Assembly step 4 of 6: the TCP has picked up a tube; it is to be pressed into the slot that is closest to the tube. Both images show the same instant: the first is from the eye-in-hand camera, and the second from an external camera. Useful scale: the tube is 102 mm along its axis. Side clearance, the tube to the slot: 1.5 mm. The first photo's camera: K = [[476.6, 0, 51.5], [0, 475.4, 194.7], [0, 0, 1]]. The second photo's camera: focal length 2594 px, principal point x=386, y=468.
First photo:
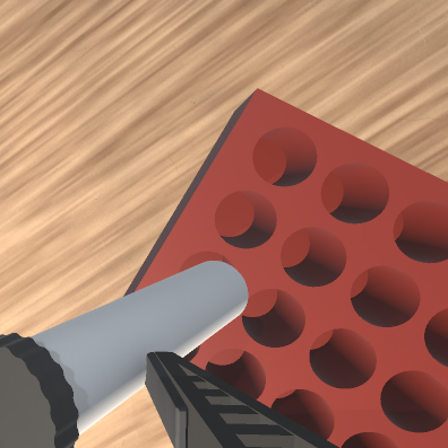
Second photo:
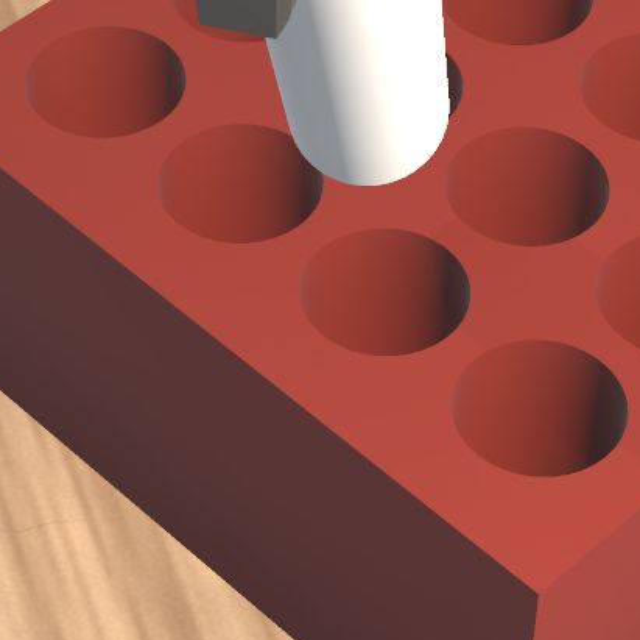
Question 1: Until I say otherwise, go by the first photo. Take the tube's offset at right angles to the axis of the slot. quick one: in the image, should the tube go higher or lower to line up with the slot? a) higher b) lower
b

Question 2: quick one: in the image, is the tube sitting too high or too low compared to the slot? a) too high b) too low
a

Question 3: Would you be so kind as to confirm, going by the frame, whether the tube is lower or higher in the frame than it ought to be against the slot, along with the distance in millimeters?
Higher, 2.9 mm

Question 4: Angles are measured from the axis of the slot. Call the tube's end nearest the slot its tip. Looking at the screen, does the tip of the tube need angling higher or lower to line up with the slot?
Lower

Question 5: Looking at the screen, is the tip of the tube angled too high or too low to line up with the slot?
Too high

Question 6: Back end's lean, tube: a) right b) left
b
